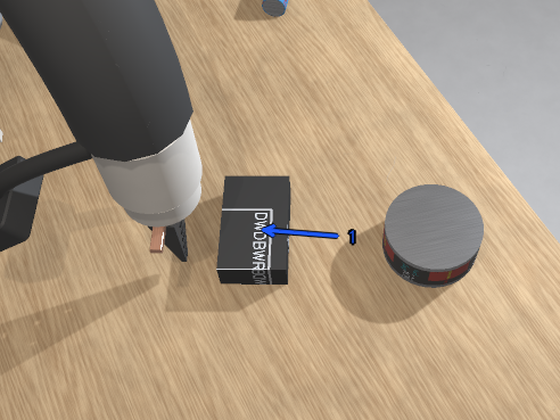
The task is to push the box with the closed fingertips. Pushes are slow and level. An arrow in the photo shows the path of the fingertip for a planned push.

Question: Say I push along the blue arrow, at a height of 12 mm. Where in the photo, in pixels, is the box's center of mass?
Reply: (255, 229)

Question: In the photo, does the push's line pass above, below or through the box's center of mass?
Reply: Through it

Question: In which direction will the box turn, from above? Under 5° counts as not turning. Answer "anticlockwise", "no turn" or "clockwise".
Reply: no turn
